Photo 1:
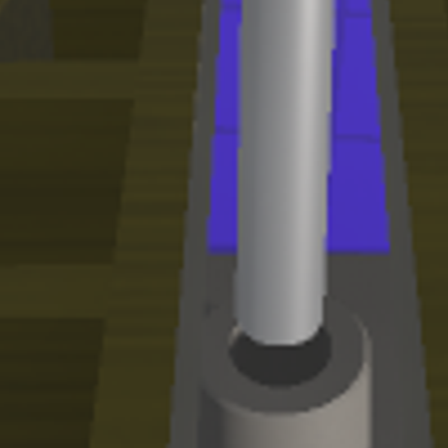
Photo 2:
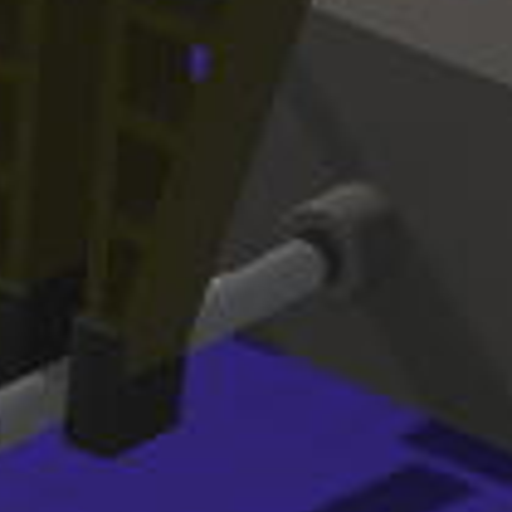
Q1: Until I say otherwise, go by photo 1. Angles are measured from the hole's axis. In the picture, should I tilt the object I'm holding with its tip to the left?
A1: No
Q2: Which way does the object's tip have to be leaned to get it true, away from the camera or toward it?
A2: Away
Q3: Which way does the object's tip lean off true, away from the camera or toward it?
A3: Toward
